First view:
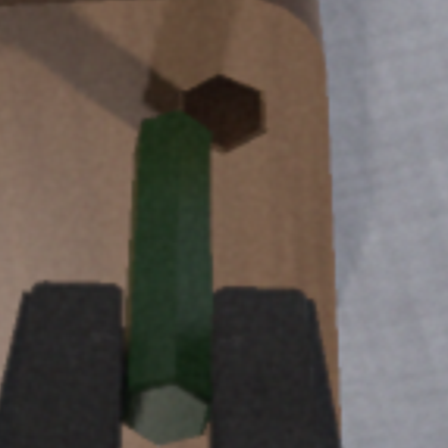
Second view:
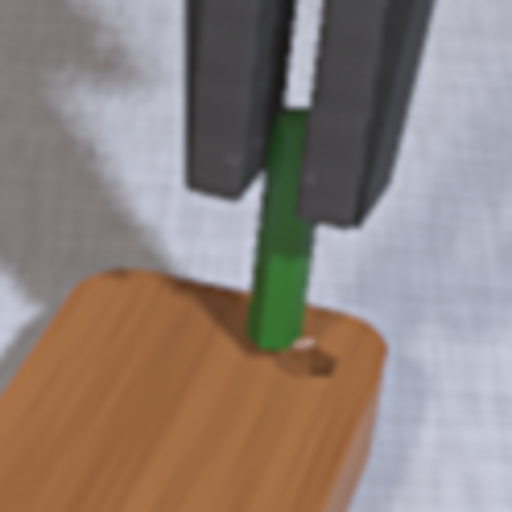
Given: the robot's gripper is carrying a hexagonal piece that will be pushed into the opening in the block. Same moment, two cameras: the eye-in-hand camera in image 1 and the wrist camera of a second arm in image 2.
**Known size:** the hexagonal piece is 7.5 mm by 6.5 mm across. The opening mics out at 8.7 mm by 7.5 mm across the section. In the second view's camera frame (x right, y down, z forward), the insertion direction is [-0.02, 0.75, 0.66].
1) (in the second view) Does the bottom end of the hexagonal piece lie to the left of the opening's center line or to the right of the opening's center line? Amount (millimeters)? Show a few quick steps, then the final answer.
Tip at (273, 338), opening at (305, 359)
Gap along the axis ≈ 2.5 mm
Pushed straight in, it lands at (271, 354)
Its miss has a component of 34.9 px to the left
Scale that way ≈ 7.62 px/mm
Offset = 34.9 / 7.62 = 4.6 mm
Answer: left, 4.6 mm
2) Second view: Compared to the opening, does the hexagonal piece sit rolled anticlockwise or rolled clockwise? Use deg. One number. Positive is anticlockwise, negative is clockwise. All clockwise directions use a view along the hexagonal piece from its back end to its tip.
-15
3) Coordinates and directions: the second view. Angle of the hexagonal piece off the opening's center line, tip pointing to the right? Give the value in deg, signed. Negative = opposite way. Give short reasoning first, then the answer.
Tip at (273, 338)
30 mm back along its center line: (298, 133)
If it were straight, that would be at (298, 133)
The difference has a component of 0.4 px to the right
At about 8.32 px/mm, that's 0.4 / 8.32 = 0.0 mm
Its back end leans asin(0.0 / 30) = 0° that way
Answer: 0
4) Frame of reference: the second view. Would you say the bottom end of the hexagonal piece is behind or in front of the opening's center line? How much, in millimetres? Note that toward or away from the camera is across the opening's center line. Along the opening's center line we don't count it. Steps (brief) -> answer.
The second view: tip at (273, 338), opening at (305, 359)
The first view: tip at (172, 138), opening at (221, 113)
Let g be the gap along the axis, d the offset away from the second view's camera, and s the offset to the right in the second view
s ≈ -4.6 mm
In the second view it looks 2.2 mm out along the axis: 0.83 g + 0.56 d + 0.01 s = 2.2
In the first view it looks 2.2 mm out along the axis: 0.61 g - 0.77 d - 0.18 s = 2.2
Solving: g = 2.5 mm, d = 0.2 mm
Answer: behind, 0.2 mm
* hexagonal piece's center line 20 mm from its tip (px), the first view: (168, 296)
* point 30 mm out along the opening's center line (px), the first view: (225, 359)
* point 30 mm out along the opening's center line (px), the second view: (333, 156)
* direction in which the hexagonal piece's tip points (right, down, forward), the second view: [-0.02, 0.75, 0.66]
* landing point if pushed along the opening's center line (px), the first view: (172, 121)
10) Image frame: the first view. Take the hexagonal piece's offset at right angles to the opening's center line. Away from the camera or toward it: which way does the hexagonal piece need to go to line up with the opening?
toward
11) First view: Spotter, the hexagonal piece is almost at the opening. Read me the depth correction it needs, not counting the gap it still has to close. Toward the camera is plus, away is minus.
+0.9 mm
